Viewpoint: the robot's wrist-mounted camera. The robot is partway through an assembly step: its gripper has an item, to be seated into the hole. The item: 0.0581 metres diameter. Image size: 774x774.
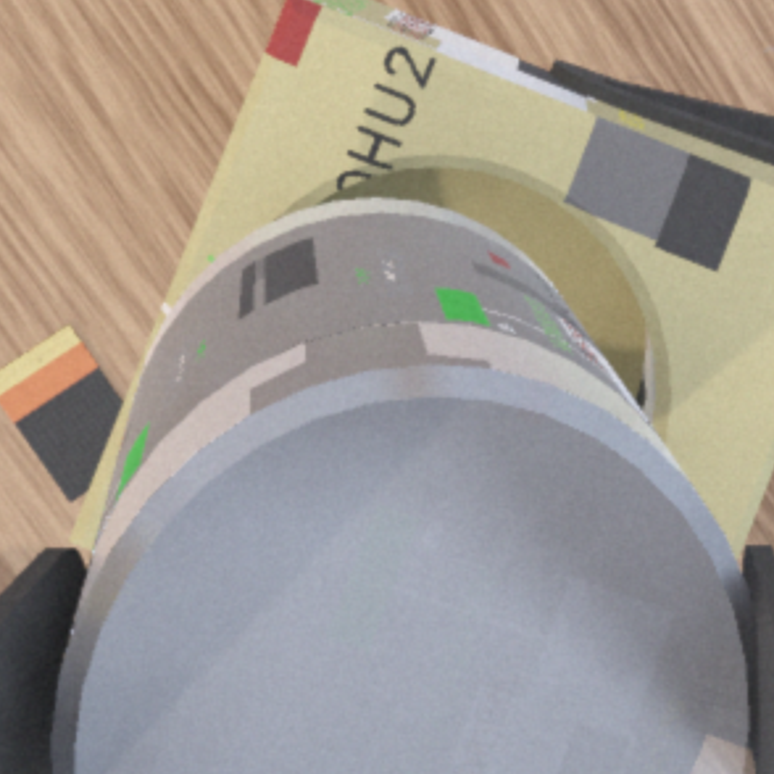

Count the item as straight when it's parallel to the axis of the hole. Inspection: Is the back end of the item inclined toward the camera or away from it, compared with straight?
The back end is inclined 3° toward the camera.
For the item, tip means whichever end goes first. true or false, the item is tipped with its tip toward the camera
false
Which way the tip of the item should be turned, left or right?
It should be turned to the right.
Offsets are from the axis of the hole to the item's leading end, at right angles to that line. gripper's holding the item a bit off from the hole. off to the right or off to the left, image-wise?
to the left
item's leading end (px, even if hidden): x=367, y=427
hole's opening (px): x=435, y=390
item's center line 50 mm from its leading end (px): x=396, y=589
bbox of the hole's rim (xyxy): [216, 169, 655, 611]
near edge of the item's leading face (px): x=431, y=219
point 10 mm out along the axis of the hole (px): x=430, y=413
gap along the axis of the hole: 16 mm
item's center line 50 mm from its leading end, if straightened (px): x=307, y=591
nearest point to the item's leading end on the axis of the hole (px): x=425, y=428
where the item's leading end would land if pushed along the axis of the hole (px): x=382, y=388
